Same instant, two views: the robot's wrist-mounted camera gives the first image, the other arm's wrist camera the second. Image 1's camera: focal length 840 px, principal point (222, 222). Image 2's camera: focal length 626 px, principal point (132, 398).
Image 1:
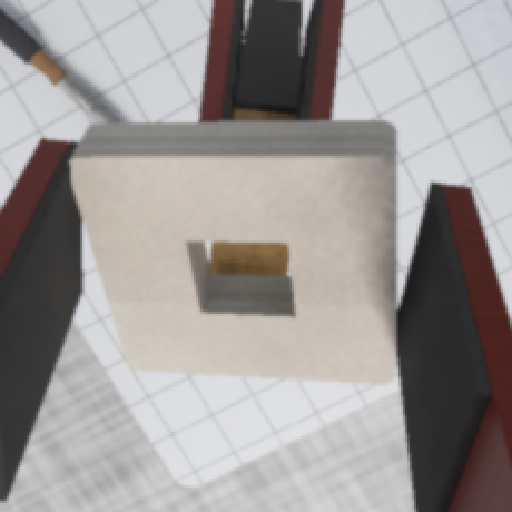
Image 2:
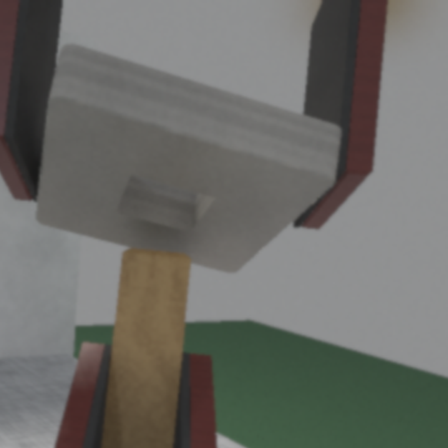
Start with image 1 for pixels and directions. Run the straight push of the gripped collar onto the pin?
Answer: No. Swing the gripped collar's rear end 5 deg right and 7 deg closer to the camera, pivoting on its leading end. Twist it 11 deg clockwise, as seen from its rear end. Move the gripped collar 11.9 mm farther from the camera. Then push it straight on.
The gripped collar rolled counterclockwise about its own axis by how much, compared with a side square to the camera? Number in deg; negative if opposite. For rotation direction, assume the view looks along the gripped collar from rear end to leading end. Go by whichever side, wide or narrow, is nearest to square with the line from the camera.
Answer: 16
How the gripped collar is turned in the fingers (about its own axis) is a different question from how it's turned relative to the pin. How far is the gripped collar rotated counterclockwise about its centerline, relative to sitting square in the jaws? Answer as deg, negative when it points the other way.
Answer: 11
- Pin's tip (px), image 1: (246, 288)
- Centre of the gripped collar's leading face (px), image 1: (251, 240)
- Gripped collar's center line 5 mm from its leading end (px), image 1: (245, 267)
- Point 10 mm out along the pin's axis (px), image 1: (241, 335)
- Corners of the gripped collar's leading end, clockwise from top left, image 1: (82, 122), (397, 118), (397, 344), (141, 332)
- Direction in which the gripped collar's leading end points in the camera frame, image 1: [0.18, -0.64, 0.74]
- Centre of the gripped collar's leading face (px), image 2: (162, 205)
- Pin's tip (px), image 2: (156, 257)
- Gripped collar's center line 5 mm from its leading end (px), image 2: (168, 175)
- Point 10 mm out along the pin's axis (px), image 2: (162, 200)
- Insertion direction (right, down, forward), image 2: [-0.10, 0.99, -0.04]
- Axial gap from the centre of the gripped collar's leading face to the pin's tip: 4.8 mm
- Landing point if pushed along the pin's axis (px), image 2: (159, 236)
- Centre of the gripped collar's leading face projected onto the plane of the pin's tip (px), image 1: (253, 220)
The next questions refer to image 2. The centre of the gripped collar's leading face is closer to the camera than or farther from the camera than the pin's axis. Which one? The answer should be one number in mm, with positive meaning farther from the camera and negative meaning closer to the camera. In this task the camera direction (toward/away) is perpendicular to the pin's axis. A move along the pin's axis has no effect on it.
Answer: -11.9
